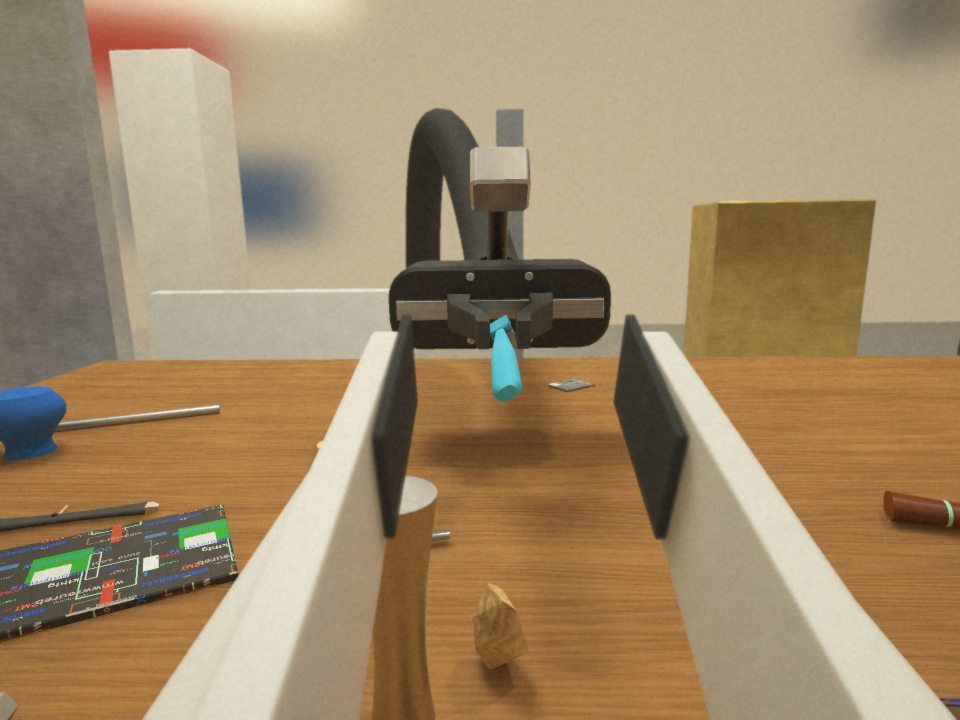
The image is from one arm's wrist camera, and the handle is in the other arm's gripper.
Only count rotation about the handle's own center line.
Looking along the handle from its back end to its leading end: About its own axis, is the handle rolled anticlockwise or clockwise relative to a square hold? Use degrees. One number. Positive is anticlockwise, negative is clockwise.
-30.1
